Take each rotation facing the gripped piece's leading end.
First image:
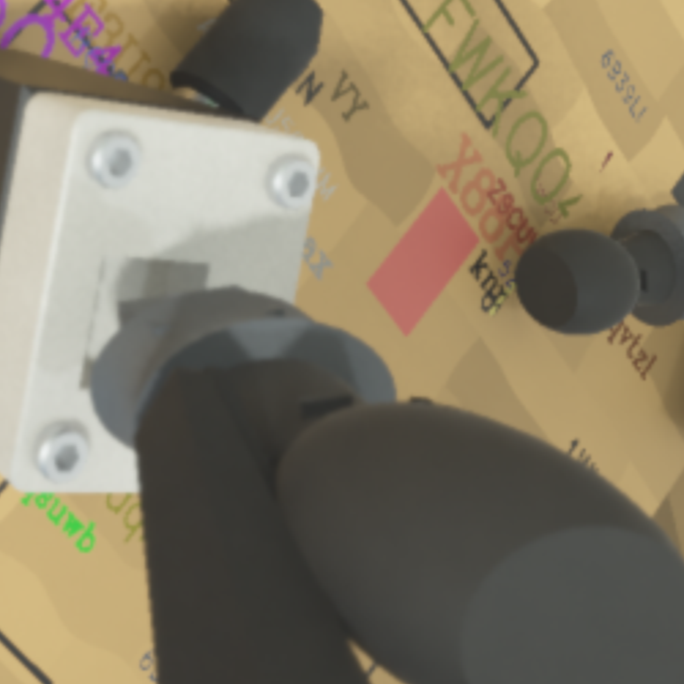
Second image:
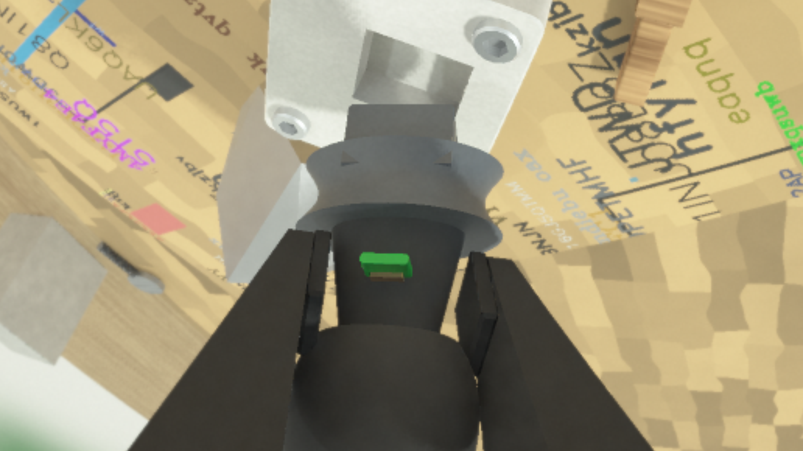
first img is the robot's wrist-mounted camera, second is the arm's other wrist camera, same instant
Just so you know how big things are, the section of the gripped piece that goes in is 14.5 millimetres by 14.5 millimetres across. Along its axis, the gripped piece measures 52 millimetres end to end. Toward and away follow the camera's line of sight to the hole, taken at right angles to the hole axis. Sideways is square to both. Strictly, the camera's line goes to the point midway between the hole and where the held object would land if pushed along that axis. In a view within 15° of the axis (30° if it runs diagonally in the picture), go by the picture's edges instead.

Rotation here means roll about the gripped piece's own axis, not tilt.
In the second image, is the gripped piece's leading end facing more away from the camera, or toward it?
Away

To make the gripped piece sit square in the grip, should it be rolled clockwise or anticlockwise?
Anticlockwise
